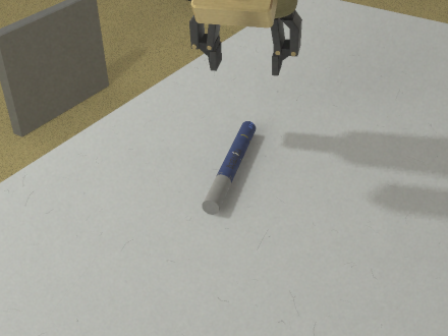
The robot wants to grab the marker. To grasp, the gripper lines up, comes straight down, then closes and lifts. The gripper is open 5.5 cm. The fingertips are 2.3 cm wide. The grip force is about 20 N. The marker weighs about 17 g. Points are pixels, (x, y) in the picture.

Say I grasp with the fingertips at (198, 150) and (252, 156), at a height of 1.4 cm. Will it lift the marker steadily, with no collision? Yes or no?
No
